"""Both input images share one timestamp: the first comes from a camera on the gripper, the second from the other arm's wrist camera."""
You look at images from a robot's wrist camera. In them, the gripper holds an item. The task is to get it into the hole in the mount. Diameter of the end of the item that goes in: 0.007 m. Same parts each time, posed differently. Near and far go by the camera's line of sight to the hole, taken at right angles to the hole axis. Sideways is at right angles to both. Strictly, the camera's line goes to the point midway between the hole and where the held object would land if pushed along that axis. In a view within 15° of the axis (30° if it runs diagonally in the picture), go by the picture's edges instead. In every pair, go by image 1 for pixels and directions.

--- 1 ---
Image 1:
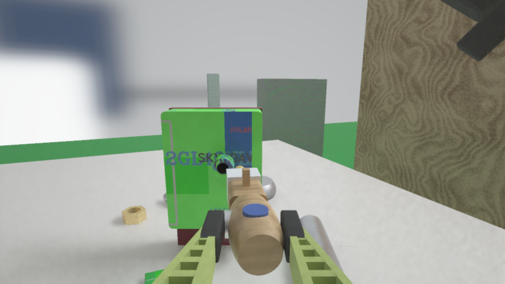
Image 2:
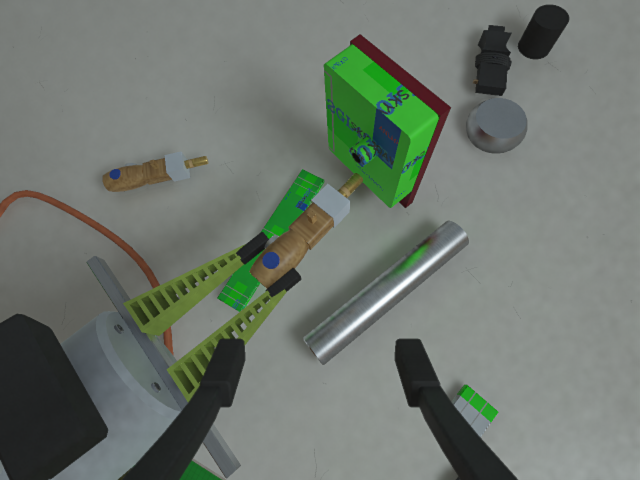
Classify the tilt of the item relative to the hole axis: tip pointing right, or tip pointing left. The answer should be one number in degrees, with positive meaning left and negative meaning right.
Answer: 7
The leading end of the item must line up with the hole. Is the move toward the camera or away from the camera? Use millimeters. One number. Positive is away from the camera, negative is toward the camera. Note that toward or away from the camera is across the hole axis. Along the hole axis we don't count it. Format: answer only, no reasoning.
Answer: 3.8
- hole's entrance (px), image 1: (222, 168)
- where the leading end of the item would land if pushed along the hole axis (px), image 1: (239, 167)

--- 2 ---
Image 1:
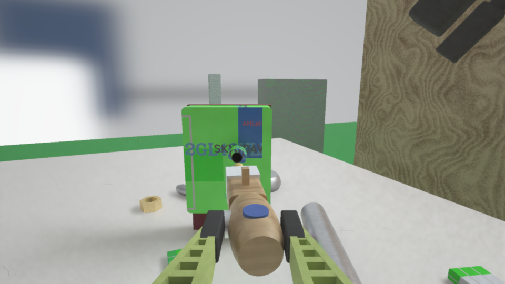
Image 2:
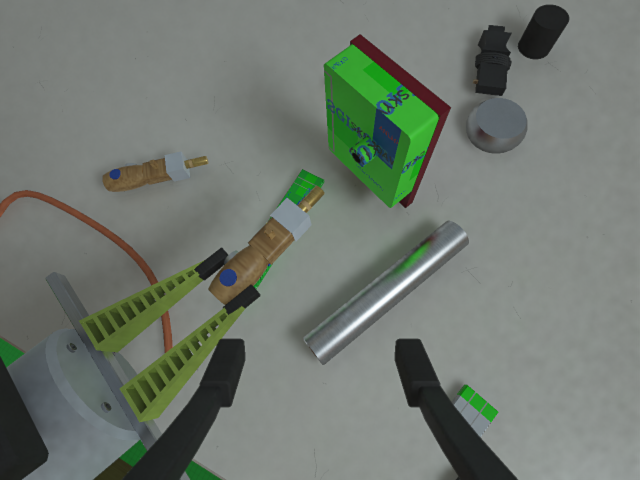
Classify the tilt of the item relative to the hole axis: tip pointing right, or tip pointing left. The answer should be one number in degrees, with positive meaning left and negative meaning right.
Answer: 8
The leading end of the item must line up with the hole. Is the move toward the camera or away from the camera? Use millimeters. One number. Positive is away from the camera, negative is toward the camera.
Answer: 2.2
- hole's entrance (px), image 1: (236, 157)
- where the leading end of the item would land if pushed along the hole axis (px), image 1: (240, 155)

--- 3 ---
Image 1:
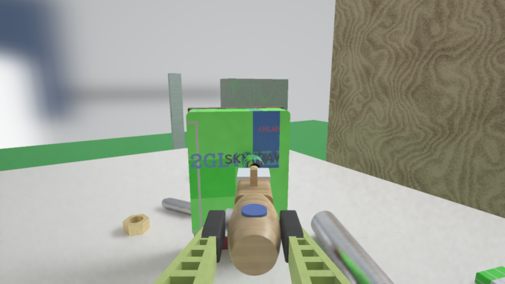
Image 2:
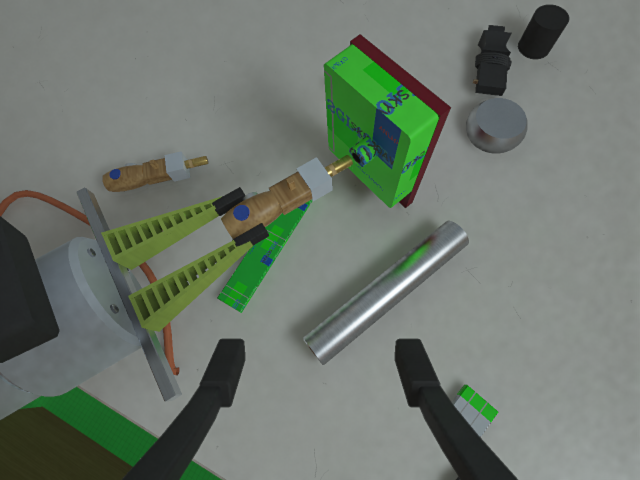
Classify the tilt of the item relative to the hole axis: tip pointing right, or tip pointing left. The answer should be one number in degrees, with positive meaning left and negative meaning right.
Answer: -8
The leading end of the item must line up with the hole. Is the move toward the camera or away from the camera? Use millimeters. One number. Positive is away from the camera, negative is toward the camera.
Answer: 0.9
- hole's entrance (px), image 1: (254, 169)
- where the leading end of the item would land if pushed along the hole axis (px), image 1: (252, 168)

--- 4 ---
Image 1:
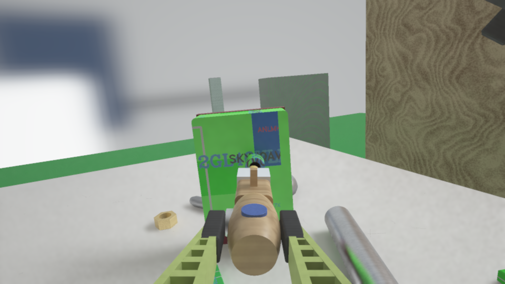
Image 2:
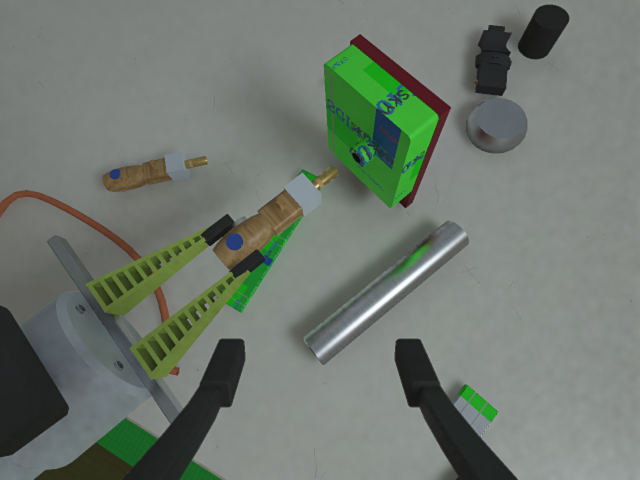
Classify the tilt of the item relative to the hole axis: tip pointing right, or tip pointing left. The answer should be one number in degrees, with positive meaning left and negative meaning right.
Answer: 0
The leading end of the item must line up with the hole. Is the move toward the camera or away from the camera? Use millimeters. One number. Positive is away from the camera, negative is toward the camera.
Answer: 2.8
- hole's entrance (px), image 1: (254, 167)
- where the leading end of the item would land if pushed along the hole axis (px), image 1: (253, 163)

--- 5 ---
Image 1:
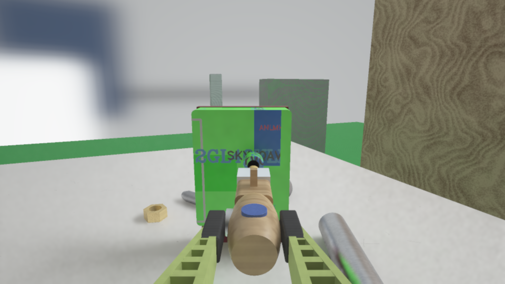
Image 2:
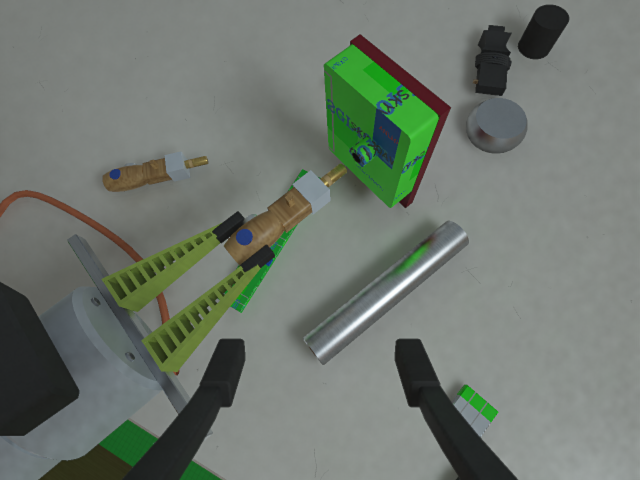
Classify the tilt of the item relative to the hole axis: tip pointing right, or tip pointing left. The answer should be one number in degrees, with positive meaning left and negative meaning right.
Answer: 0
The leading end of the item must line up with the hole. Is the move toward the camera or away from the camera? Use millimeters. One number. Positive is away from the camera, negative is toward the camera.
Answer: 0.0
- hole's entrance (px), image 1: (253, 165)
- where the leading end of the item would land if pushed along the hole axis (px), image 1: (253, 165)
